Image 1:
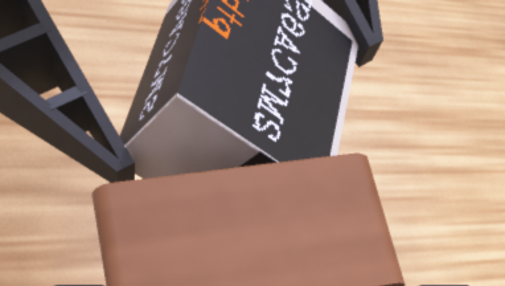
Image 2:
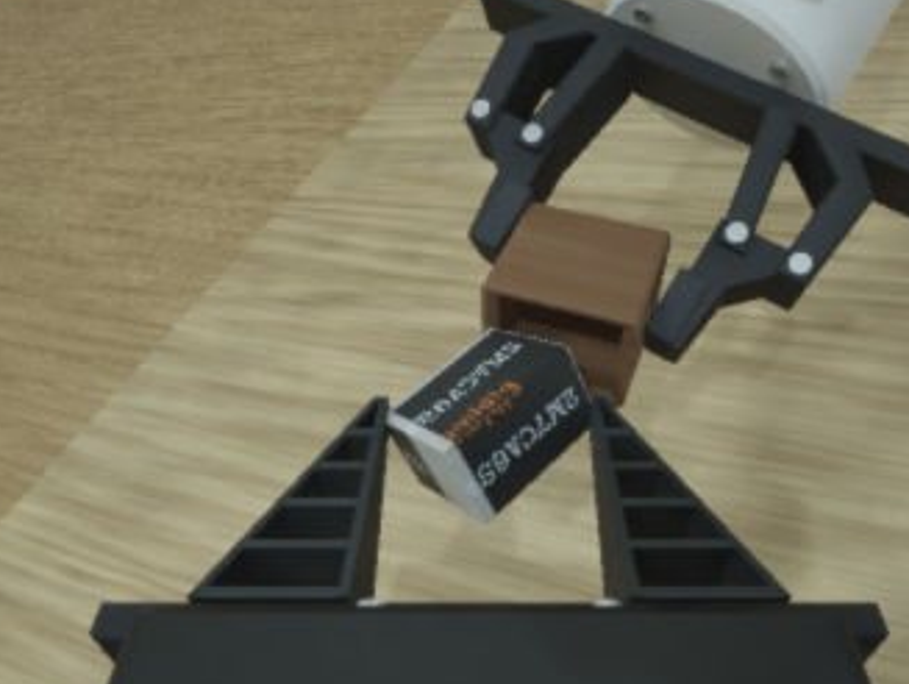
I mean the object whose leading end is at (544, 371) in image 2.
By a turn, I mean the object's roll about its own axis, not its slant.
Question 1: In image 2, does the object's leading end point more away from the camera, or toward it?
Away
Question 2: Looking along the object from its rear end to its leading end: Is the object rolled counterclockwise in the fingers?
Yes
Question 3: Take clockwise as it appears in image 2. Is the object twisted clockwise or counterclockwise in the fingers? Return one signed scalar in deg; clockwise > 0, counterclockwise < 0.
-35
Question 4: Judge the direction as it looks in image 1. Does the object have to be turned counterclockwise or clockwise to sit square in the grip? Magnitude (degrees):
35° counterclockwise
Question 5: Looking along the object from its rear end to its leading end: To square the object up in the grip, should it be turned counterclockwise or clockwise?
Clockwise
